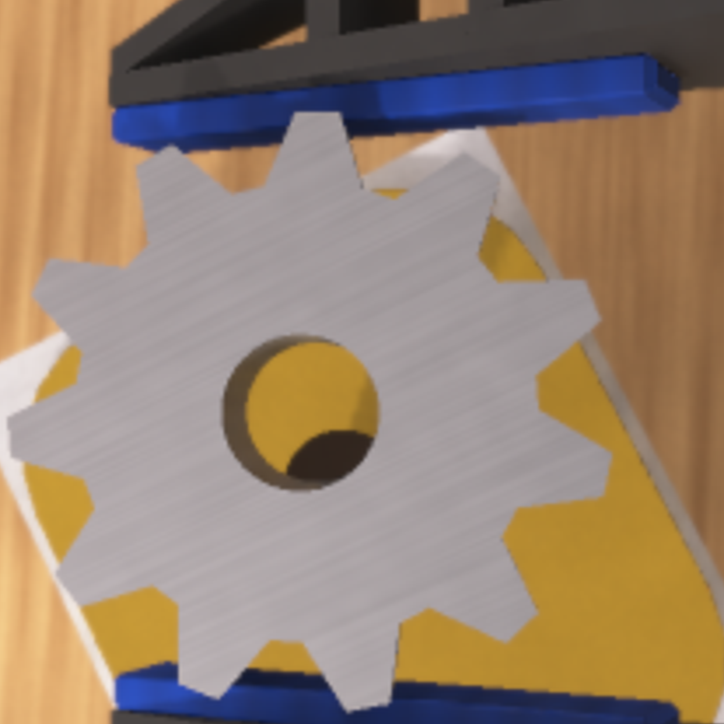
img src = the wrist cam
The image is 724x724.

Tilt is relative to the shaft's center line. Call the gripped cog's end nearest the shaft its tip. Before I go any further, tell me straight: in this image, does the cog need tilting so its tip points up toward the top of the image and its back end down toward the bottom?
No
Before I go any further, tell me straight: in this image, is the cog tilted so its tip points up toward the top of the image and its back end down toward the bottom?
Yes
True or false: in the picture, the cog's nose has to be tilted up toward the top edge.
False
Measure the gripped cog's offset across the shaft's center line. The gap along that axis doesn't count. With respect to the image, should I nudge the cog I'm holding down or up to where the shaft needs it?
down
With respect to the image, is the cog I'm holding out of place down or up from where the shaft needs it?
up
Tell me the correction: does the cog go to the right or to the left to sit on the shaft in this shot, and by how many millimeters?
To the right, 1.3 millimeters
